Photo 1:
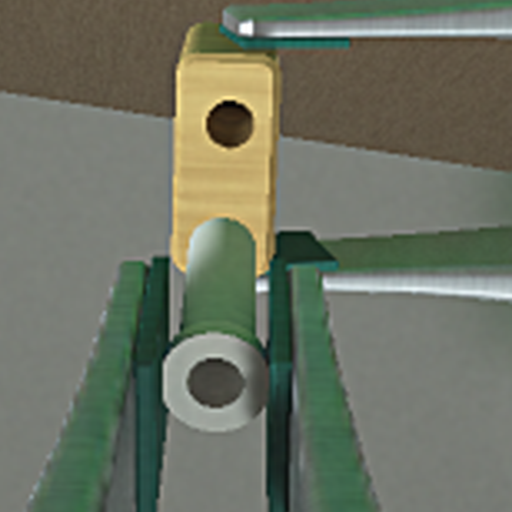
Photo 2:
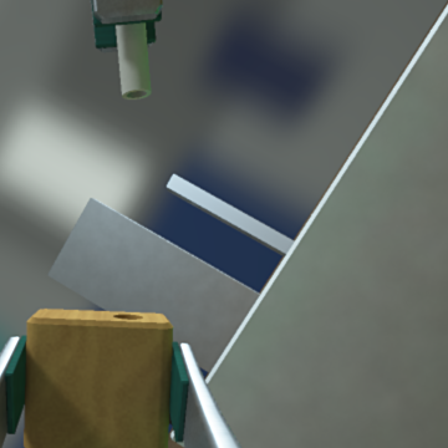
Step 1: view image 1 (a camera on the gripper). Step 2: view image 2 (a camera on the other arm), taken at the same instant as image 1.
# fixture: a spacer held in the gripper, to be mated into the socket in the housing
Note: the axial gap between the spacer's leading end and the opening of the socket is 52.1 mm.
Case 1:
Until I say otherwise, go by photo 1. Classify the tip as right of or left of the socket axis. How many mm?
left, 0.1 mm
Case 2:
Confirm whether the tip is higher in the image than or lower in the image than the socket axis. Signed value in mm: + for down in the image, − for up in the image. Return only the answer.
0.1
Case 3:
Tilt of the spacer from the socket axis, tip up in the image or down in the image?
up
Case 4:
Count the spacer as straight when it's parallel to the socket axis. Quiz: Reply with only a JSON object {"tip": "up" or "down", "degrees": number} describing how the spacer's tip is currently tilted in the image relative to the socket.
{"tip": "up", "degrees": 7}
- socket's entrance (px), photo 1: [230, 124]
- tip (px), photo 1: [222, 248]
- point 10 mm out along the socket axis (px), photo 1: [229, 141]
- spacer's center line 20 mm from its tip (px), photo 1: [216, 357]
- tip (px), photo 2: [136, 94]
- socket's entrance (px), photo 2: [128, 316]
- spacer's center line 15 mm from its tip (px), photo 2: [130, 29]
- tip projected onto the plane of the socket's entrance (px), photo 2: [127, 316]
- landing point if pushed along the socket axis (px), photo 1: [229, 125]
